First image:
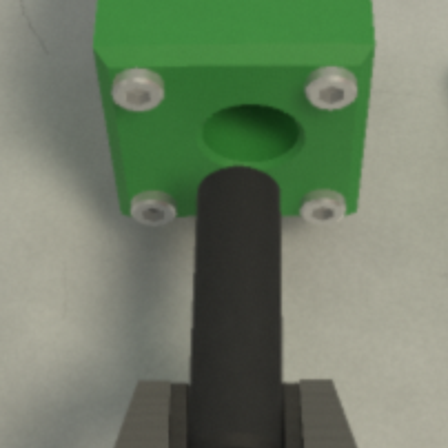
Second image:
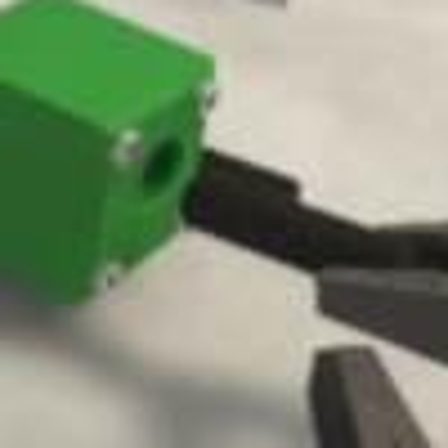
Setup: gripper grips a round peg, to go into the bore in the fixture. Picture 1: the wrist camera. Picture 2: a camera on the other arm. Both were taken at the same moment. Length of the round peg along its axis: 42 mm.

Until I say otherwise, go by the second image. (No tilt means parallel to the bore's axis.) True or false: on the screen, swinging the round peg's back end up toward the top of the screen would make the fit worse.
True

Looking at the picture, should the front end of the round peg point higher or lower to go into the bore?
higher

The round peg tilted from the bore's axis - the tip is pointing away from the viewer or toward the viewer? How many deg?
Away, 4°

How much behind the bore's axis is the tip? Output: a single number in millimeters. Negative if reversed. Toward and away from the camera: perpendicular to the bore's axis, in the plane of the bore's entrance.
-1.3

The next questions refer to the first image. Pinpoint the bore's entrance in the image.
x=250, y=138

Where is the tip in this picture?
x=238, y=187

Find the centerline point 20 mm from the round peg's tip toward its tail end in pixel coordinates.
x=237, y=310

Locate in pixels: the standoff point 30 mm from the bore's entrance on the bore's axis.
x=251, y=331

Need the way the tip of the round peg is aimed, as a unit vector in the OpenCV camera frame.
[0.01, -0.85, 0.53]

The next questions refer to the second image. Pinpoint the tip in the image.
x=193, y=196

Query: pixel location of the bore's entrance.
x=160, y=174

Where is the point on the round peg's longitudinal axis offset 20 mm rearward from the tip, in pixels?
x=291, y=233

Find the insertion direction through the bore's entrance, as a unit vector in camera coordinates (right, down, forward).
[-0.78, -0.45, 0.44]

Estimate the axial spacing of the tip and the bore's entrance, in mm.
8.2 mm

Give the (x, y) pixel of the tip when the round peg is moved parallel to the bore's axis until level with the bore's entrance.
x=155, y=178

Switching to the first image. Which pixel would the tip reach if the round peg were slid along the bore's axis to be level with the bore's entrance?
x=239, y=138
